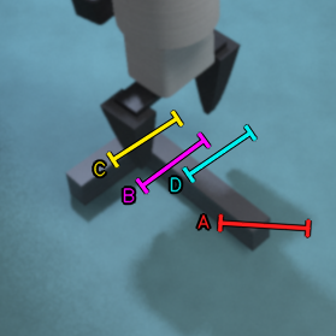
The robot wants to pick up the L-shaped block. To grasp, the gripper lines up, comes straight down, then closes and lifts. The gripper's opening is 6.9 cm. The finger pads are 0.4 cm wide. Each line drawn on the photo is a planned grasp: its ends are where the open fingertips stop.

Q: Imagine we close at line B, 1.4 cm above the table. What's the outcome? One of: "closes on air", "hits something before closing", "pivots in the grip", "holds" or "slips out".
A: holds
